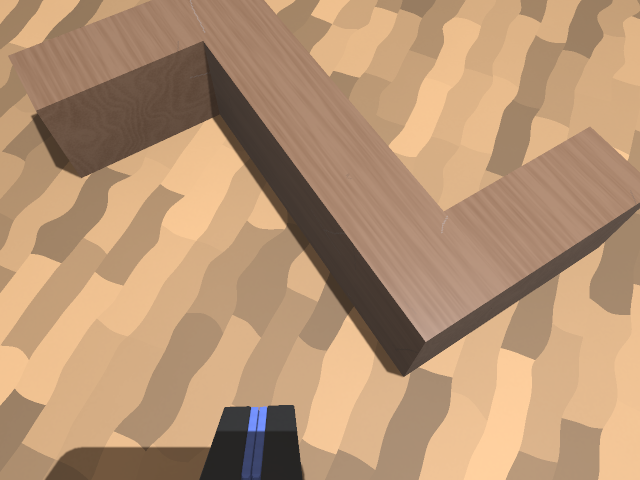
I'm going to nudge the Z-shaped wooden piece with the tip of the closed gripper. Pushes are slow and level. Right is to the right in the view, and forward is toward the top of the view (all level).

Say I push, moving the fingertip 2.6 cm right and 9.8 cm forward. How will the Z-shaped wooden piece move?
It slides, and turns counterclockwise by about 40° (seen from above).

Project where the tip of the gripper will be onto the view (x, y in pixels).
[368, 74]

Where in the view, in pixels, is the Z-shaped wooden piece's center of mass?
[312, 154]
